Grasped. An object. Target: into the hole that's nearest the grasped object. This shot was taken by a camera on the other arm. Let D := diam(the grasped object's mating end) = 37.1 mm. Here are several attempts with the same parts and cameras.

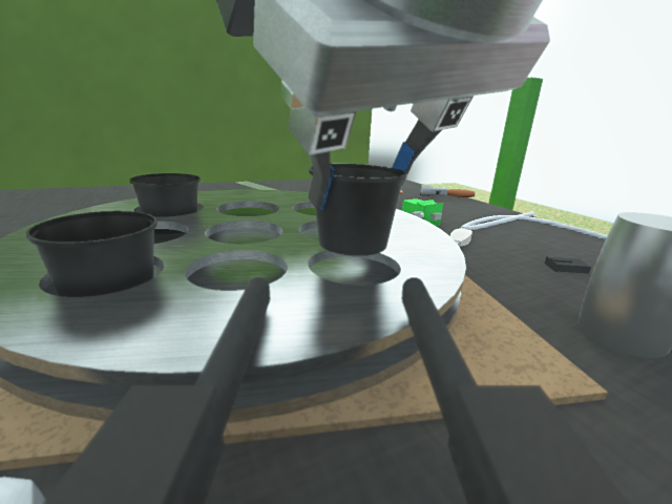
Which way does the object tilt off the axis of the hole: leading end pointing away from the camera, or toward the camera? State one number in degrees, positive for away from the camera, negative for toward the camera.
0

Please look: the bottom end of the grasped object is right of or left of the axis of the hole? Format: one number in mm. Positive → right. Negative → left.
-1.5

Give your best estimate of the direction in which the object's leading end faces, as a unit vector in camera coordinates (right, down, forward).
[-0.05, 0.93, 0.36]

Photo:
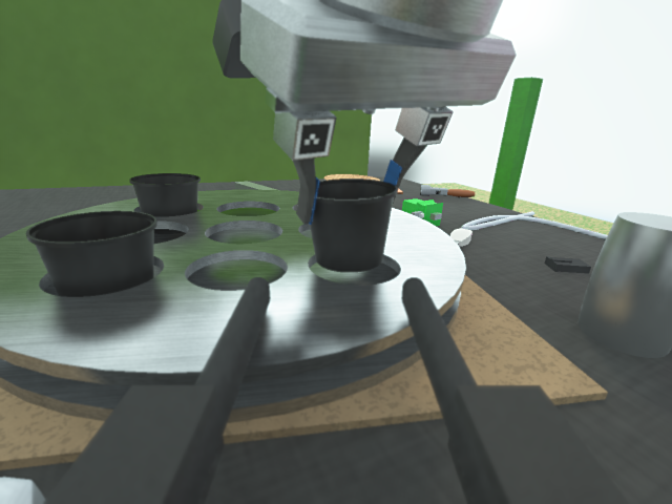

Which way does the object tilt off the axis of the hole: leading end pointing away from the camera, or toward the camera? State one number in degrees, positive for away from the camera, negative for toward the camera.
2

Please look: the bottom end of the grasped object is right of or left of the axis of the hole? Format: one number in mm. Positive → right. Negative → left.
-3.0

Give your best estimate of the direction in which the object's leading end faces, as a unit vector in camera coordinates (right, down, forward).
[0.02, 0.92, 0.39]

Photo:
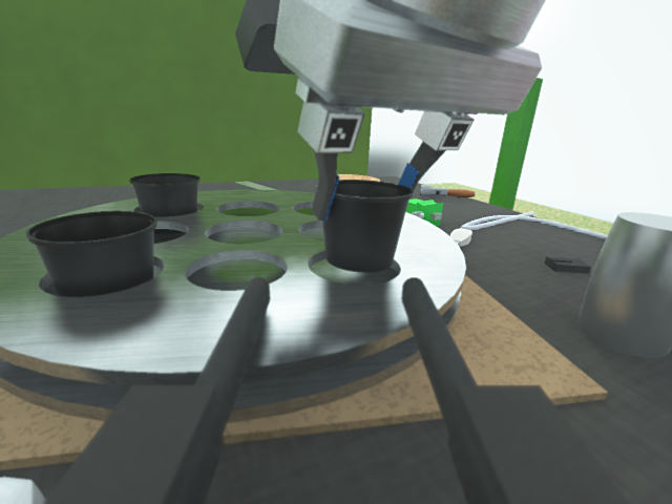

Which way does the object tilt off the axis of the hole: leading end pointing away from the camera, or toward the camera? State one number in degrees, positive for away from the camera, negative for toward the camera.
0

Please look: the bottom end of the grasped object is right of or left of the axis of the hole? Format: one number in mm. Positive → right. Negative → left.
2.5

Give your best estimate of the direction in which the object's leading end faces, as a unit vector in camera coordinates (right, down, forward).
[-0.05, 0.93, 0.36]

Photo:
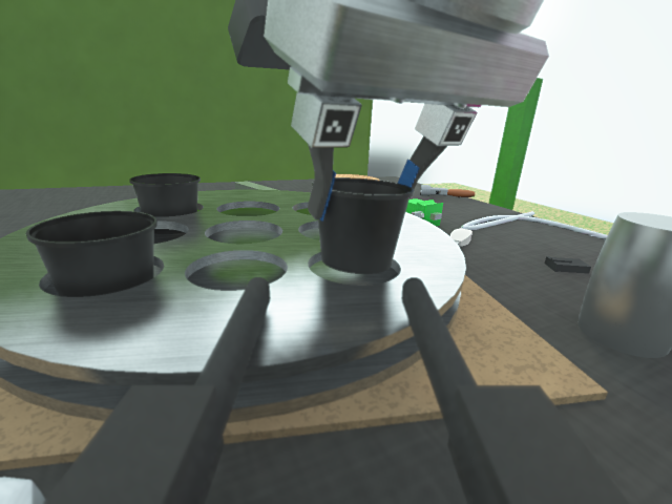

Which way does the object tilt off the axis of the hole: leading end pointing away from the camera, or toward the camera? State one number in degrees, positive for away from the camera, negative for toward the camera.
-1

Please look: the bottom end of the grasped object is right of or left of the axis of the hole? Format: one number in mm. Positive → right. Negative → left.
1.0

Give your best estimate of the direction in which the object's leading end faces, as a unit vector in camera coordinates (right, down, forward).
[-0.06, 0.94, 0.34]

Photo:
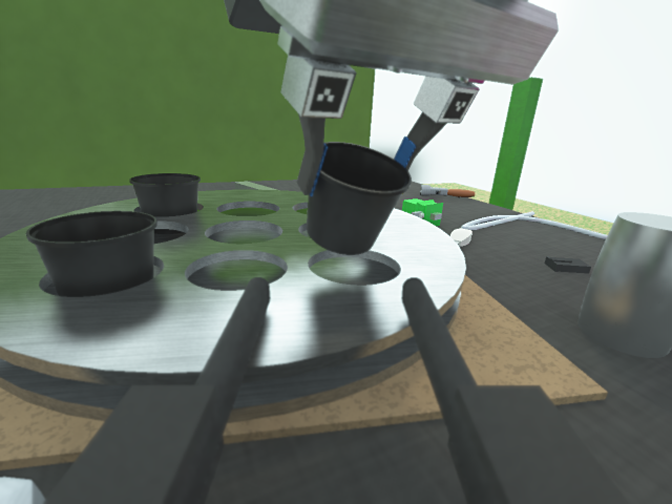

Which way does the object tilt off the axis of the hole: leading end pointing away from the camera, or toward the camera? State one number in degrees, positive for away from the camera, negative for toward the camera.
16

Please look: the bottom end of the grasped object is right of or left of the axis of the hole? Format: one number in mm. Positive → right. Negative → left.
-8.4

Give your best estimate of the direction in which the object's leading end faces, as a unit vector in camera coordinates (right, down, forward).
[-0.23, 0.77, 0.60]

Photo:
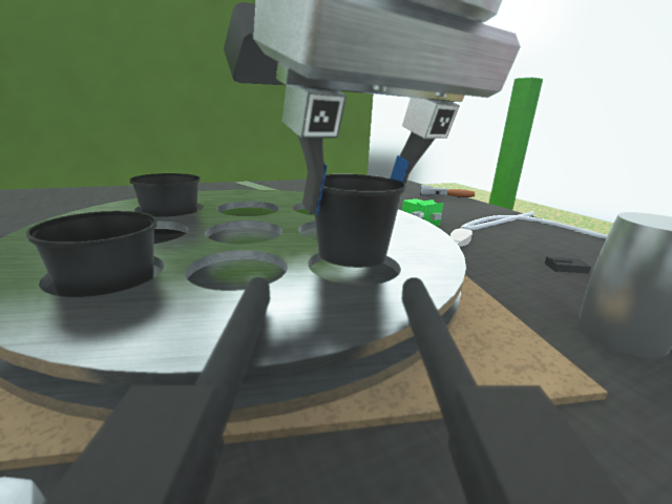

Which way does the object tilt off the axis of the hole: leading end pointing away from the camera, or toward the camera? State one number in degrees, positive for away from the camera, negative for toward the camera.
0

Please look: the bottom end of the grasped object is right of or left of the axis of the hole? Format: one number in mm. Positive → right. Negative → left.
-1.5

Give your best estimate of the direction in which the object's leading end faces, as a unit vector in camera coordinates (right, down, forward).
[-0.05, 0.93, 0.36]

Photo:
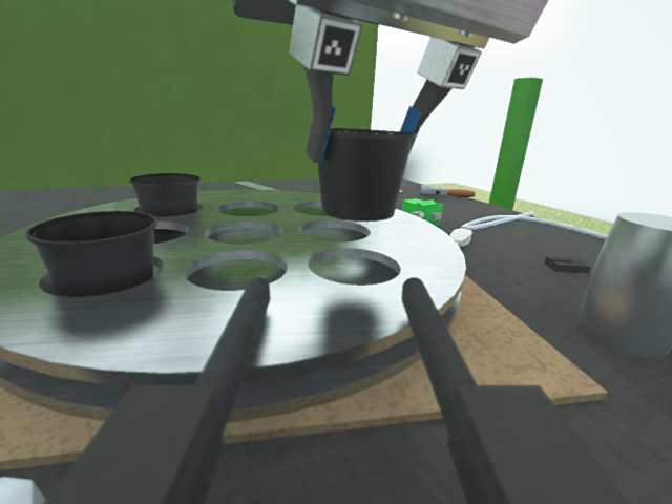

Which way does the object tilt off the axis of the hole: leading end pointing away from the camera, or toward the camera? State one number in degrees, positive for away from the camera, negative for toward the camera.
0

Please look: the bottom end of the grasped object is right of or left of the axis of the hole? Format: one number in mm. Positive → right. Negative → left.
0.0

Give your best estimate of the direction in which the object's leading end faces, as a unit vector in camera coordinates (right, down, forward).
[-0.05, 0.93, 0.36]

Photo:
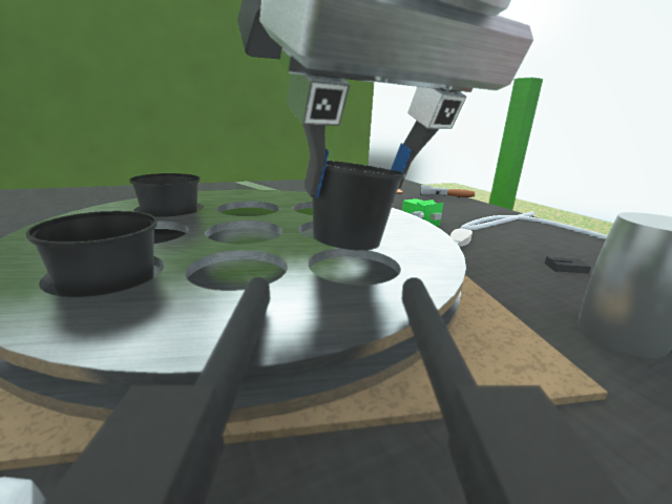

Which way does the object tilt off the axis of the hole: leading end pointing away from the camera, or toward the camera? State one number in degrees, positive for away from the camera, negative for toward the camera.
-4

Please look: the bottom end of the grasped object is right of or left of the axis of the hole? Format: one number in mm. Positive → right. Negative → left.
-5.2

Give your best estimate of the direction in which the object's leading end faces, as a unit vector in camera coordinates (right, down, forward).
[-0.14, 0.94, 0.30]
